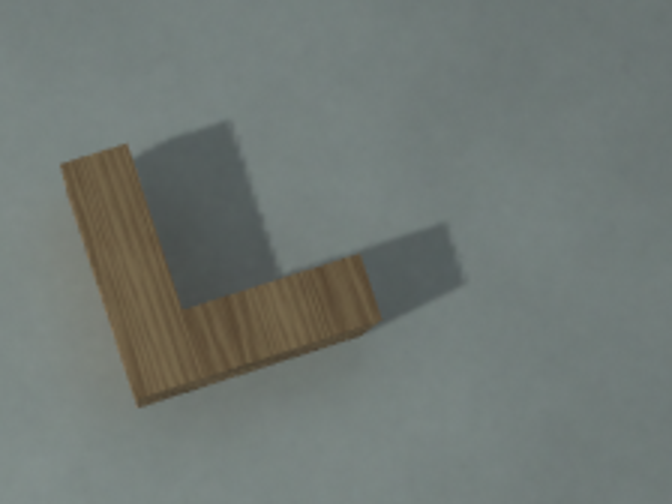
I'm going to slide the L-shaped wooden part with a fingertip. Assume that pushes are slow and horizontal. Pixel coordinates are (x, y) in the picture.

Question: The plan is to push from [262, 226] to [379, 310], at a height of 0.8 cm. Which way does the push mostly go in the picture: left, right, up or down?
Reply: right

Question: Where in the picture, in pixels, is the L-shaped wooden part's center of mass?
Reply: [194, 299]

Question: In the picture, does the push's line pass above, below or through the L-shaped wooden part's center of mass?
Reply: Above it

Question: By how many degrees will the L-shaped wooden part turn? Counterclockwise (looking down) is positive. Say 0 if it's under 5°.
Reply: -23
